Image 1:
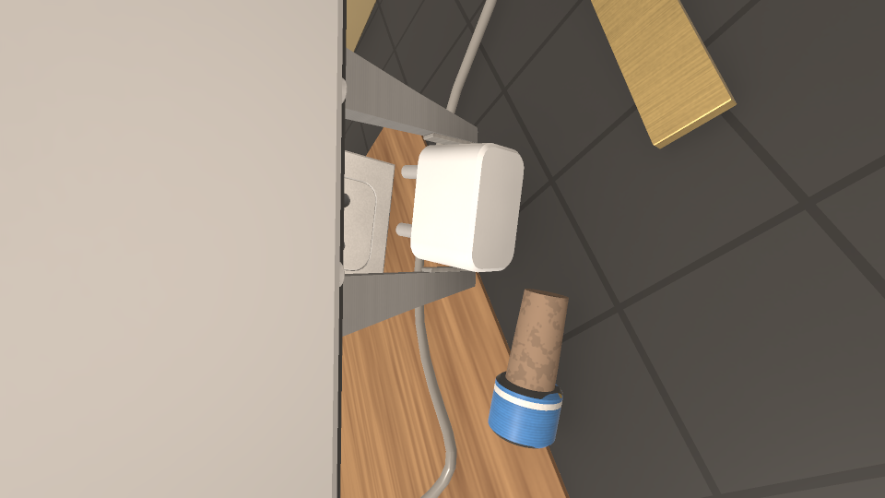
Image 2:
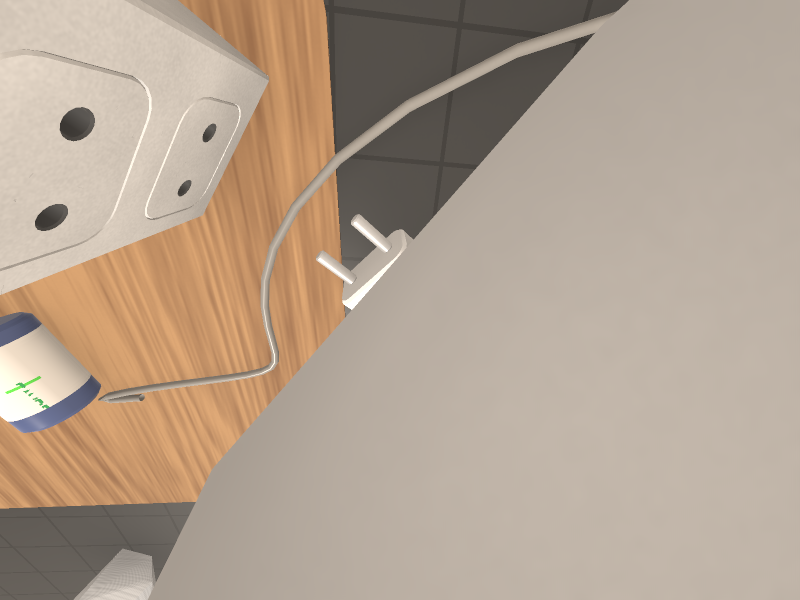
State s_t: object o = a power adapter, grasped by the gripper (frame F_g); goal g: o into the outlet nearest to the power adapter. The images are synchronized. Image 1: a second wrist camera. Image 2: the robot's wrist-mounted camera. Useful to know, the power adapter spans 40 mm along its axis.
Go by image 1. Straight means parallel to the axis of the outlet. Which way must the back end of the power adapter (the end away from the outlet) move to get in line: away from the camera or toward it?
Toward it

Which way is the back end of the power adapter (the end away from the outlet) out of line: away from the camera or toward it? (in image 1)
Away from the camera

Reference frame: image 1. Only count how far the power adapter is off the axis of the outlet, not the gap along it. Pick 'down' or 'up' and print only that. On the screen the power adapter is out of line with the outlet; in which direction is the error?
up

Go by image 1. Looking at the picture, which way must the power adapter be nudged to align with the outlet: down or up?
Down

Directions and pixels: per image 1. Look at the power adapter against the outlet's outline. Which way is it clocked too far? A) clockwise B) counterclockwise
B

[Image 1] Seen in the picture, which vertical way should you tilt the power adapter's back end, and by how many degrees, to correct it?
Up, 9°

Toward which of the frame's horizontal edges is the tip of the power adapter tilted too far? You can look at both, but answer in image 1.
Toward the top edge

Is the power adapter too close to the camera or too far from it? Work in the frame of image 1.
Too far
